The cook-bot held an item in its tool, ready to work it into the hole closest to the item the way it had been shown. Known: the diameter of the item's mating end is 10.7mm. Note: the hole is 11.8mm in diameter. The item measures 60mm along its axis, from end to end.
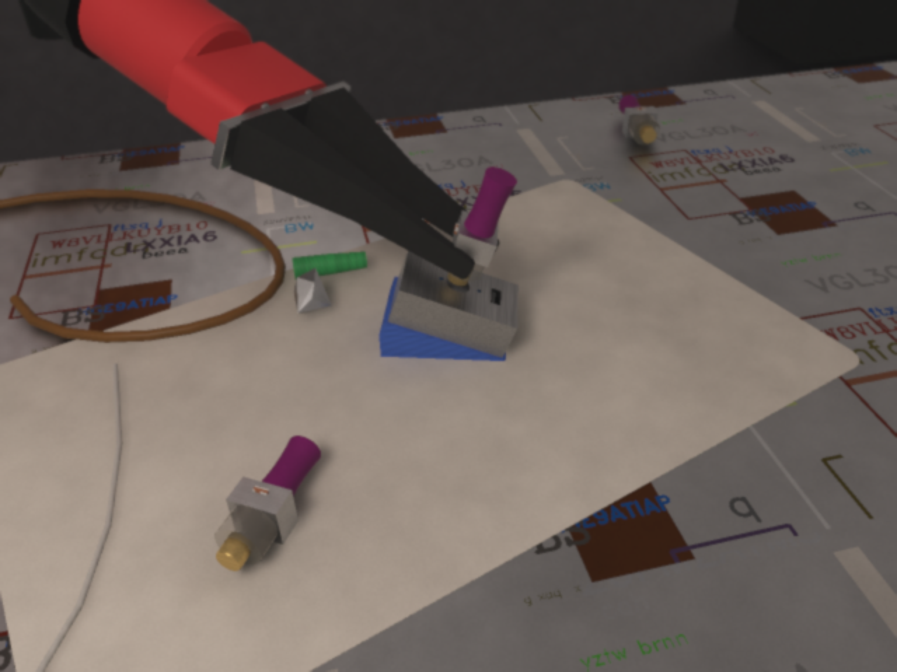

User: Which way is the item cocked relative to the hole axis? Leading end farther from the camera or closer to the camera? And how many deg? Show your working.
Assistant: If it were straight, the item would be seen about 56° from end-on
It's seen about 56° from end-on
Its rear end leans 56 - 56 = 0°
=> 0 deg
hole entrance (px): (458, 284)
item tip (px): (457, 279)
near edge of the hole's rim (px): (455, 290)
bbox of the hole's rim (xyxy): [447, 276, 469, 292]
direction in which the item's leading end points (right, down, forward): [-0.32, 0.72, 0.62]
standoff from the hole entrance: 2.5 mm
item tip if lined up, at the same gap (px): (460, 280)
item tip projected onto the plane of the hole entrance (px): (455, 283)
